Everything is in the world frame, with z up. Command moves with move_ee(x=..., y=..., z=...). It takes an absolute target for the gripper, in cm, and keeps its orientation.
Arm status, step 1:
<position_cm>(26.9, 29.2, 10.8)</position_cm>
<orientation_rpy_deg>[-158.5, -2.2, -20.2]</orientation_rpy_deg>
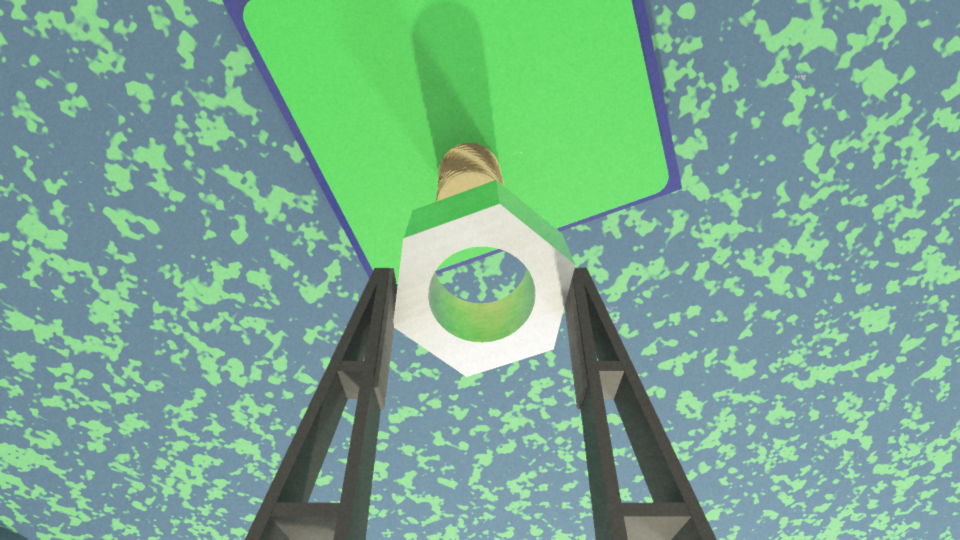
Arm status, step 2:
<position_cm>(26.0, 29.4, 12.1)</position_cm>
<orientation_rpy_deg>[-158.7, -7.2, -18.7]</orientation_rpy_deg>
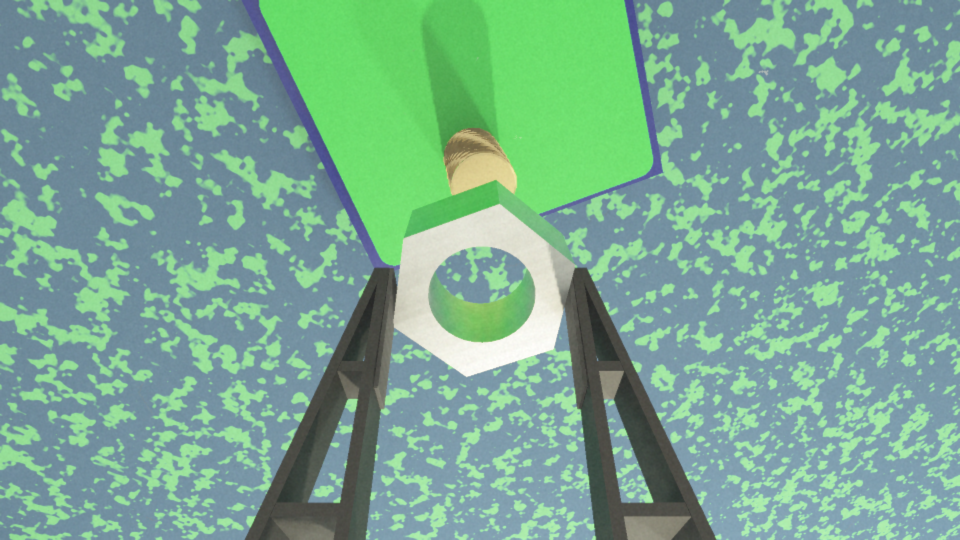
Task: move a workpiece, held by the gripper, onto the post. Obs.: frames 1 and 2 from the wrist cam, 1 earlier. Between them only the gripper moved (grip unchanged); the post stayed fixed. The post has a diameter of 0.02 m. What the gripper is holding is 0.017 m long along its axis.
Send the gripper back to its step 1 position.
move_ee(x=26.9, y=29.2, z=10.8)
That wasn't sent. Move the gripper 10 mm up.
move_ee(x=26.0, y=29.4, z=13.1)
